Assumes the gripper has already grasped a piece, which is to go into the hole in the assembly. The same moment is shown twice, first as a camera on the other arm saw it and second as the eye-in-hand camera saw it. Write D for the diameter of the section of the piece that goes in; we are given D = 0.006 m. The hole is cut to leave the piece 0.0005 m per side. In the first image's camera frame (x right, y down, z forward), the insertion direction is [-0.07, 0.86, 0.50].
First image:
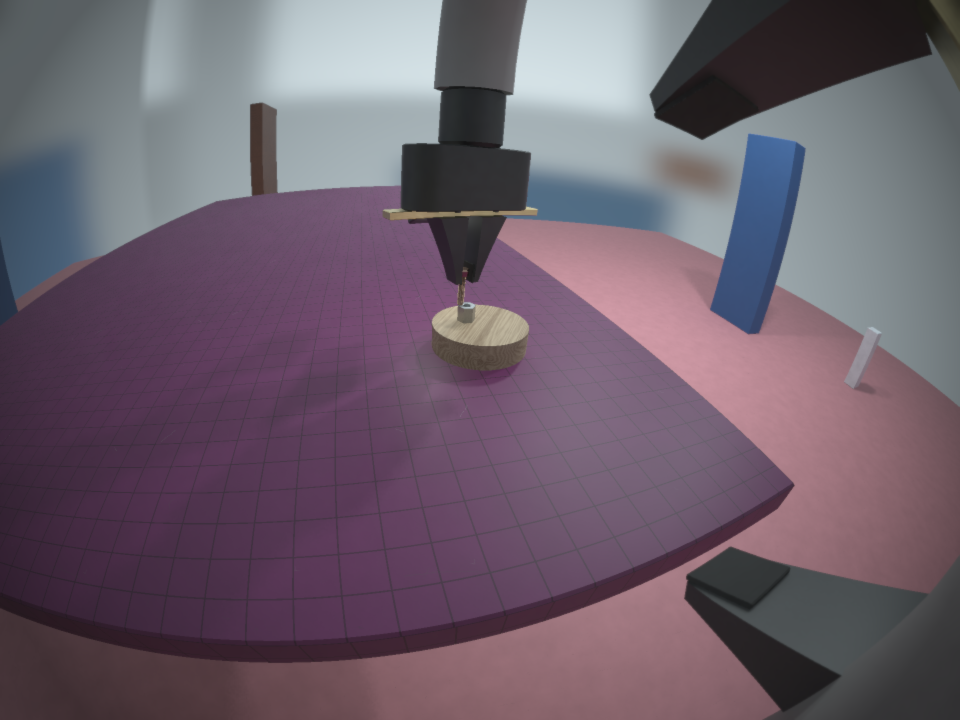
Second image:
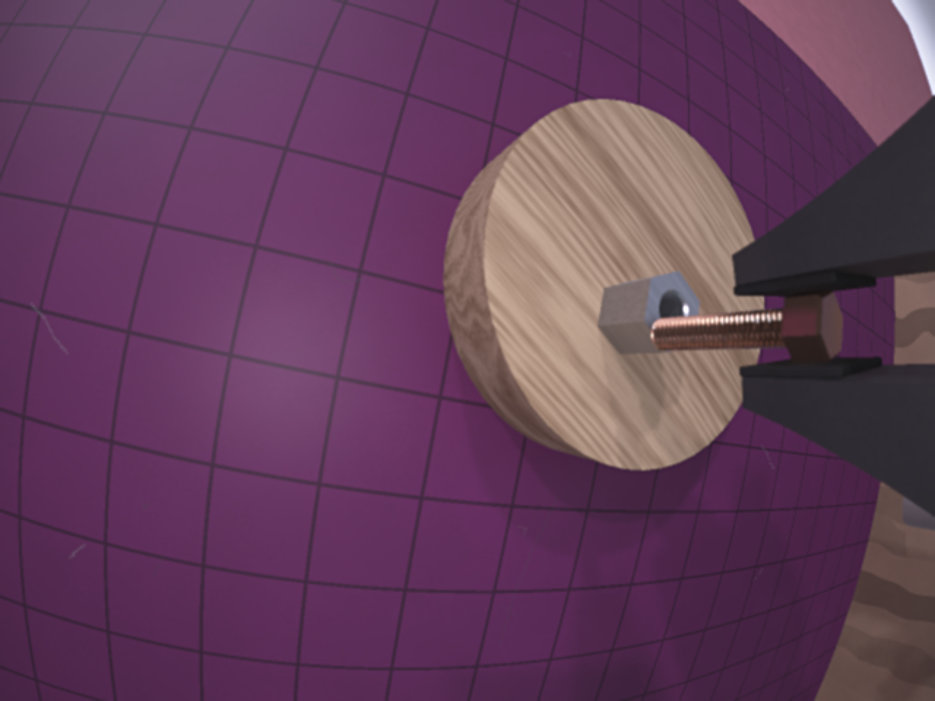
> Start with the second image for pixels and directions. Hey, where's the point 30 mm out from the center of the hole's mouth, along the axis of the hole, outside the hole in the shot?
(815, 293)
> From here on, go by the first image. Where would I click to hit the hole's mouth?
(466, 305)
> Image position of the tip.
(460, 304)
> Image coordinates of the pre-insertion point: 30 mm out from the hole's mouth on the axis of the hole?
(468, 272)
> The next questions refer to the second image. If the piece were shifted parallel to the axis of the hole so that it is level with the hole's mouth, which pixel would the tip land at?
(660, 335)
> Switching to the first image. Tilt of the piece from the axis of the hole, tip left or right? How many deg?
left, 1°
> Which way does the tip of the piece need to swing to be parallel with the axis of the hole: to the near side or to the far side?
near side
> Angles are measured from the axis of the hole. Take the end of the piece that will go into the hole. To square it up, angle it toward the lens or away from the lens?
Toward the lens
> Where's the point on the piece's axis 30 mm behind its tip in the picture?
(462, 272)
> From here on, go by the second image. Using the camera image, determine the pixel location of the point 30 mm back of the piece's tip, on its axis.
(813, 326)
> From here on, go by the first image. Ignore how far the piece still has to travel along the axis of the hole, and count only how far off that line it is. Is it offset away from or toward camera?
Away
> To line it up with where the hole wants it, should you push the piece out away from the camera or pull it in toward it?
Pull in
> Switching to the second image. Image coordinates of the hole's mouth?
(673, 310)
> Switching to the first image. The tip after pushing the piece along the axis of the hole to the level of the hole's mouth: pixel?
(460, 304)
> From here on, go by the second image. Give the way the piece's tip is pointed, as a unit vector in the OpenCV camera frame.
[-0.43, 0.02, 0.90]
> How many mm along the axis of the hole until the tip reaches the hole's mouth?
0.3 mm
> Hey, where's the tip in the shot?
(661, 334)
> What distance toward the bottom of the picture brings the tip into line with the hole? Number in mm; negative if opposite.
-4.1
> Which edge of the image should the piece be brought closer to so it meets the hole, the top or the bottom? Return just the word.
top
